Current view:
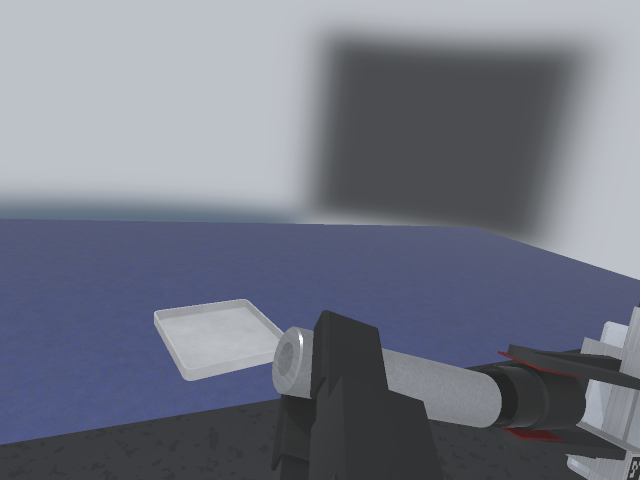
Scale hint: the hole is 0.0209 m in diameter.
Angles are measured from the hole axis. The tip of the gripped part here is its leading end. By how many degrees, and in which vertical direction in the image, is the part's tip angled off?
8° down

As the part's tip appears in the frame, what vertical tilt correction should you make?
Tip tilted up

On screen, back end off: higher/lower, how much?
Higher, 8°

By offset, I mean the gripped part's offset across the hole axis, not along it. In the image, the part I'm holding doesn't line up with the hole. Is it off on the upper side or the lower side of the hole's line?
lower

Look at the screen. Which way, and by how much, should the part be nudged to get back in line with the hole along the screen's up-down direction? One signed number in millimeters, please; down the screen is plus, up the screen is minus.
-1.4 mm

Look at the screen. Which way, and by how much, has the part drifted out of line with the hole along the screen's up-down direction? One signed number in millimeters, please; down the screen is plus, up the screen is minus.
+1.4 mm

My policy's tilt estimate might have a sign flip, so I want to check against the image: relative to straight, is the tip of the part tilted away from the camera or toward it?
The tip is tilted toward the camera.

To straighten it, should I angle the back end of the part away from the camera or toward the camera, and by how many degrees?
Toward the camera, 2 degrees

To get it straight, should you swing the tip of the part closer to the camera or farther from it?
farther

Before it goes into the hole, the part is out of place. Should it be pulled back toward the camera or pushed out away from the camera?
Pulled back

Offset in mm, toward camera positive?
-1.4 mm

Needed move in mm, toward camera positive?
1.4 mm
